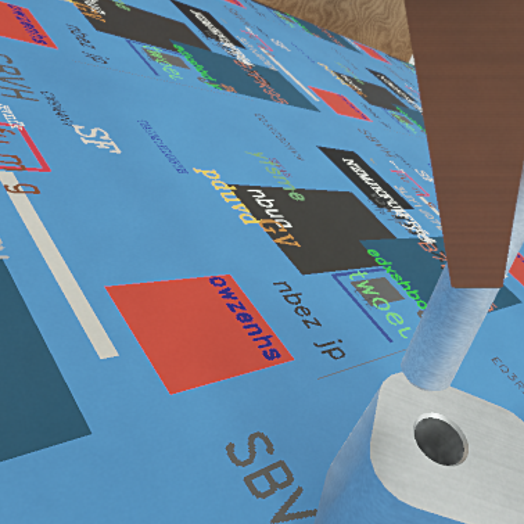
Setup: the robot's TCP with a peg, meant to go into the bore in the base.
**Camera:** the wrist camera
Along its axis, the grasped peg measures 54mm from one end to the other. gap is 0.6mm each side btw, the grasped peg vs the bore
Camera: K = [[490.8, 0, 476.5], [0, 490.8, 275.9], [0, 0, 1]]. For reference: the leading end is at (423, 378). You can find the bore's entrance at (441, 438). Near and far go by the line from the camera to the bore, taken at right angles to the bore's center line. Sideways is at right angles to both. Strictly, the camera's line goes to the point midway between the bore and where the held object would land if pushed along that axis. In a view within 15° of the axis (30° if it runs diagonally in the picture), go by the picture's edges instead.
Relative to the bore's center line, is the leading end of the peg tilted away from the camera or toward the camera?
Toward

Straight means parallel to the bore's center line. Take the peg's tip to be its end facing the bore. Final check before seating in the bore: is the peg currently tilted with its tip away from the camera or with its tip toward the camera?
It is tilted with its tip 2° toward the camera.

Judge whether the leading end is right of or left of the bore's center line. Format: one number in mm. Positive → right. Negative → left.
-10

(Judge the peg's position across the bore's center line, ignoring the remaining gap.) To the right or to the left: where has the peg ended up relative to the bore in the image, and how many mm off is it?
To the left, 10 mm

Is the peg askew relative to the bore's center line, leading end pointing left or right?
Right

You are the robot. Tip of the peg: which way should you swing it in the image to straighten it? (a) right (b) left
b

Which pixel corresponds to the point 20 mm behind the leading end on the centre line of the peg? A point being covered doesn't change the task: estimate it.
(463, 295)

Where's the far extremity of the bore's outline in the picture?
(451, 422)

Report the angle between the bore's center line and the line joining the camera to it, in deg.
48

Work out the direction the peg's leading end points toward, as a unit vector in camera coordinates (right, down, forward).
[-0.41, 0.84, 0.36]

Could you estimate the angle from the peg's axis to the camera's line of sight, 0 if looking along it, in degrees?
55

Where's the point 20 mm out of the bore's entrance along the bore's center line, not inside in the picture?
(490, 374)

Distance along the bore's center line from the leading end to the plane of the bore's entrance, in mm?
12 mm

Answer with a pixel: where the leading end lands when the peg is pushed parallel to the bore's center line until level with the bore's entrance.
(397, 415)

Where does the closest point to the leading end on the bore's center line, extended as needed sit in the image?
(468, 402)
